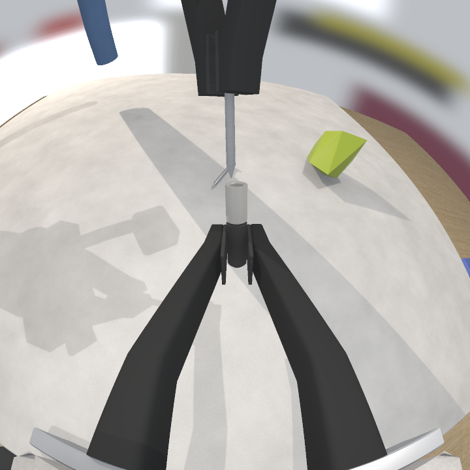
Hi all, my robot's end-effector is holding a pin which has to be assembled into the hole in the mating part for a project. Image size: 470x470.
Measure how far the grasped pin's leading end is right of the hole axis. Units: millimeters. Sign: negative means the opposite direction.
-2.3
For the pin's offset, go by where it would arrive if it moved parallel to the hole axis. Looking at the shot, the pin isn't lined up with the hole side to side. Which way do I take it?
Right
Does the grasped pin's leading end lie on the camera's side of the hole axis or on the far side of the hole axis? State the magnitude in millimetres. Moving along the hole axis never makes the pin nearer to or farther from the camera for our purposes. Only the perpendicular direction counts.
2.4 mm to the camera's side
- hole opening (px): x=236, y=184
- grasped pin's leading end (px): x=231, y=177
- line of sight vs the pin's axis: 74.9 degrees
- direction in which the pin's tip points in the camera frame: [0.02, 0.87, 0.50]
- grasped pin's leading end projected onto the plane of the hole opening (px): x=231, y=186
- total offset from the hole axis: 3.3 mm
